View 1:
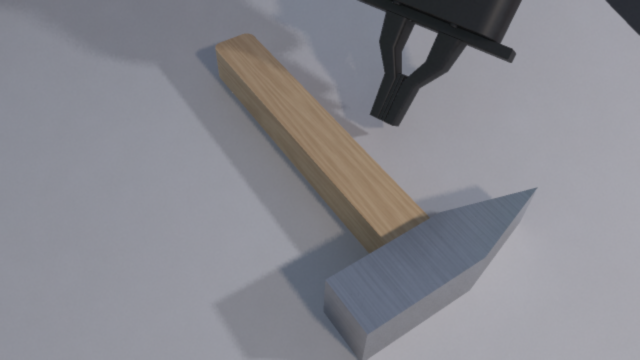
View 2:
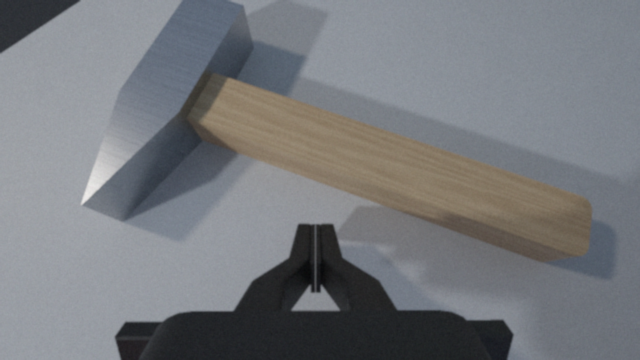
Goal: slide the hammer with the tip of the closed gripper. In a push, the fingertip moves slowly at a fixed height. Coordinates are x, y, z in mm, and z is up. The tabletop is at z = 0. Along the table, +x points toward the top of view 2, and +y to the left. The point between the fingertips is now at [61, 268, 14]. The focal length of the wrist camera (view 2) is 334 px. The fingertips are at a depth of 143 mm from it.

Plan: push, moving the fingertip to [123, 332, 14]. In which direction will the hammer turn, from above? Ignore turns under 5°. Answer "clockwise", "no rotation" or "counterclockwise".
no rotation

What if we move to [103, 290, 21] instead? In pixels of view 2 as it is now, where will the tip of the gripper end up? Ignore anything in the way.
[266, 142]

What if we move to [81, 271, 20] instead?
[307, 190]
